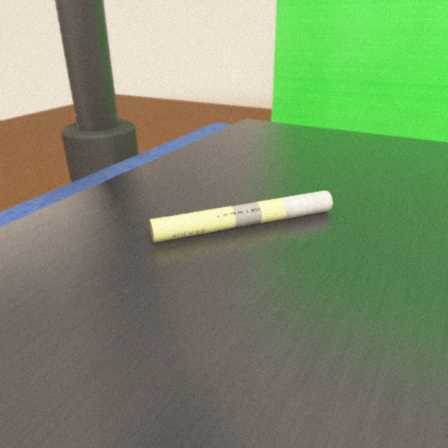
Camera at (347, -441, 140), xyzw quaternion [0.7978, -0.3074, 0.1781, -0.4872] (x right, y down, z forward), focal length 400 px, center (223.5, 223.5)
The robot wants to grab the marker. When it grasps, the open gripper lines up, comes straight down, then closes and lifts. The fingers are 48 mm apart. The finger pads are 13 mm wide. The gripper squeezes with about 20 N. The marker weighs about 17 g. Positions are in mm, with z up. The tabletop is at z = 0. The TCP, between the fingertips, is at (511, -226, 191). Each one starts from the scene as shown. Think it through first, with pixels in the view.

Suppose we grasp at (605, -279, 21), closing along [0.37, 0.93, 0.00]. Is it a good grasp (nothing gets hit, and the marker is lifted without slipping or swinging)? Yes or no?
Open fingertips: (318, 175) and (353, 197)
Their height above the table: 21 mm
Way in: clear.
Between the pads: nothing. They close 5 mm short of it.
Answer: No

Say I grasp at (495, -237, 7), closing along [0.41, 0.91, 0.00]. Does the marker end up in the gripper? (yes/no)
Open fingertips: (185, 213) and (200, 244)
Their height above the table: 7 mm
Way in: clear.
The fingers overlap it by 9 mm from their tips.
Width at the pads: 16 mm
Once gripped, the pads press on it head-on.
Weight: about 17 g
Center of mass: (245, 214), 42 mm horizontally from the middle of where it's gripped
The pads can hold that.
Answer: yes

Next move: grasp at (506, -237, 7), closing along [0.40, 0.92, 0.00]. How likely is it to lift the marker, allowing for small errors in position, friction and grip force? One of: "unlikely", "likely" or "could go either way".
Open fingertips: (195, 209) and (213, 237)
Their height above the table: 7 mm
Way in: clear.
The fingers overlap it by 9 mm from their tips.
Width at the pads: 15 mm
Once gripped, the pads press on it head-on.
Weight: about 17 g
Center of mass: (245, 214), 32 mm horizontally from the middle of where it's gripped
The pads can hold that.
Answer: likely
